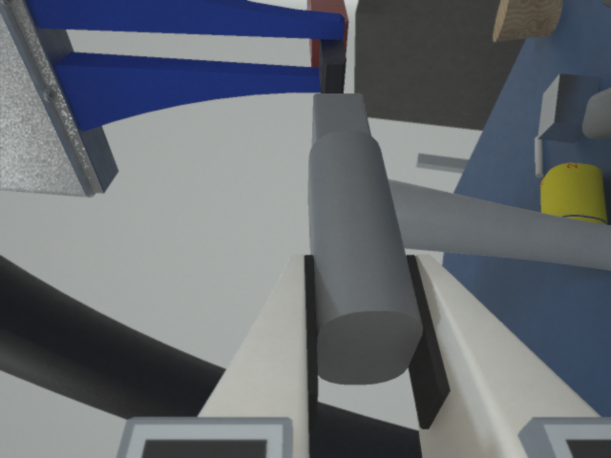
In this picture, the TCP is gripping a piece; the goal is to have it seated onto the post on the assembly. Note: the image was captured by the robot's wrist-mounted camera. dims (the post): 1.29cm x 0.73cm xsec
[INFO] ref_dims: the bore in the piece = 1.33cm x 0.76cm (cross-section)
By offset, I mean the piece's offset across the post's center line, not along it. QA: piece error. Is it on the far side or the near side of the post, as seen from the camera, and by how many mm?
Far side, 2.0 mm
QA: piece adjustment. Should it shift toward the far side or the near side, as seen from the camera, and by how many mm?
Near side, 2.0 mm
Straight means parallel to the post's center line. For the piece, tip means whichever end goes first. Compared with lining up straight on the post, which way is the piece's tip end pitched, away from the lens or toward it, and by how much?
Toward the lens, 2°
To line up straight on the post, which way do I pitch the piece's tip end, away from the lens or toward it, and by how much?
Away from the lens, 2°
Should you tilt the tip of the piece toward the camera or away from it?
away
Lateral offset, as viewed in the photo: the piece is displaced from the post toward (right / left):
Left
